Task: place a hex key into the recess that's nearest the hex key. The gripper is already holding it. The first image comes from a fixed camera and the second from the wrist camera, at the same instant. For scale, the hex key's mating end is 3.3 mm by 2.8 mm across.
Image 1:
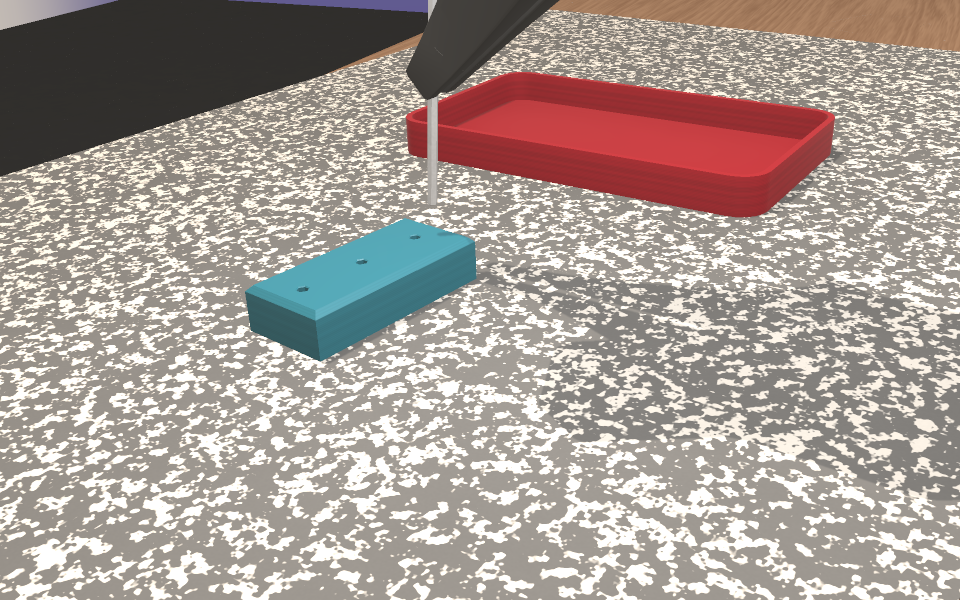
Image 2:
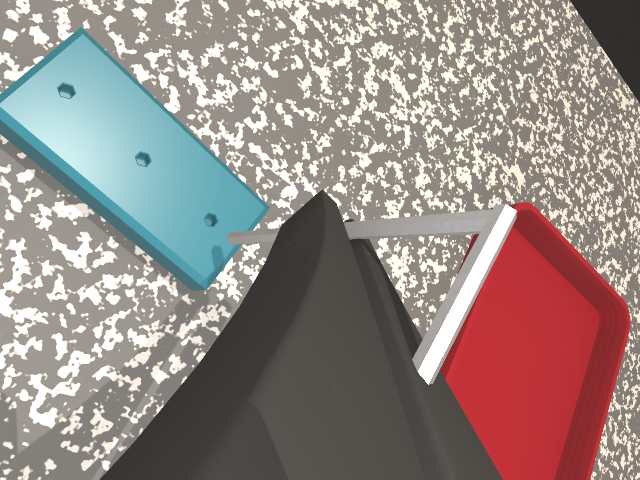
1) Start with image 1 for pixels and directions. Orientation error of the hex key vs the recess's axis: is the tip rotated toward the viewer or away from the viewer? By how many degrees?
4° toward

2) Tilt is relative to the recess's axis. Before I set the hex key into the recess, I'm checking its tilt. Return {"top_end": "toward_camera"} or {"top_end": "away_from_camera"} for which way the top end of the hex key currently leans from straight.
{"top_end": "away_from_camera"}

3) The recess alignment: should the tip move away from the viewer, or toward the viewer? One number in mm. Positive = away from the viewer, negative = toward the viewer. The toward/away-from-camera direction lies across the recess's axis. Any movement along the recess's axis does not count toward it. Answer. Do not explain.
-1.3

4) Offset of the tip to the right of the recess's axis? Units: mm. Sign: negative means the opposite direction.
6.0

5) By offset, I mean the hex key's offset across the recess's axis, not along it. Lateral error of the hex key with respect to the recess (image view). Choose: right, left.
Right

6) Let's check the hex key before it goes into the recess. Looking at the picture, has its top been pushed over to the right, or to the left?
Right

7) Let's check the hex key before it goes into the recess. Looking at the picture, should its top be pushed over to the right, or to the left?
Left
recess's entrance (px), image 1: (414, 236)
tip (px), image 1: (432, 204)
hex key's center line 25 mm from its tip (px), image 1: (432, 124)
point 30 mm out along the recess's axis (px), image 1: (408, 144)
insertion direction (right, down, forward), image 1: [0.04, 0.89, 0.45]
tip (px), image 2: (231, 238)
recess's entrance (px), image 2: (211, 219)
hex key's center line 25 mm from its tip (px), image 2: (283, 235)
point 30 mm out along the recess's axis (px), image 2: (258, 203)
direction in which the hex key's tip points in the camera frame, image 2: [-0.58, 0.03, 0.81]
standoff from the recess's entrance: 10.0 mm
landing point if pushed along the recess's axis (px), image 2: (217, 241)
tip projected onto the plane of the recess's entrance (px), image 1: (434, 234)

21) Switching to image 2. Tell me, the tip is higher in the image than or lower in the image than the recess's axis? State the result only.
lower

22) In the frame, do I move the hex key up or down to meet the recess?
up
